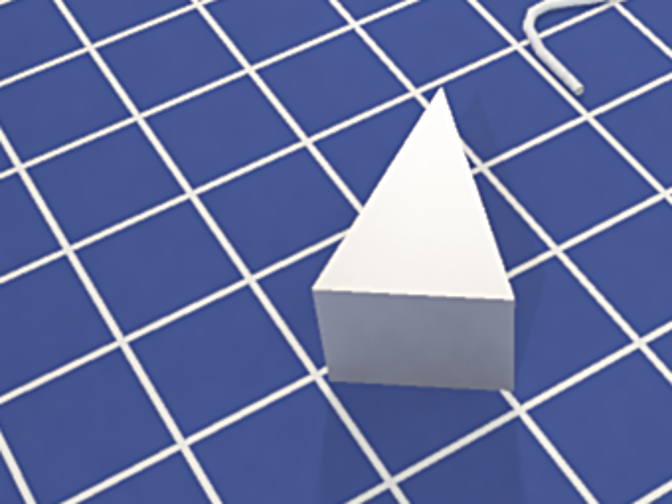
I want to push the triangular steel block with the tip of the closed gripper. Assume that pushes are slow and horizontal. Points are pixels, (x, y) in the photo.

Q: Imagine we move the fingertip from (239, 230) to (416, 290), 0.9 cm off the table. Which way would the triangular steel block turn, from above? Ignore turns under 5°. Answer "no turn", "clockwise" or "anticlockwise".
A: no turn
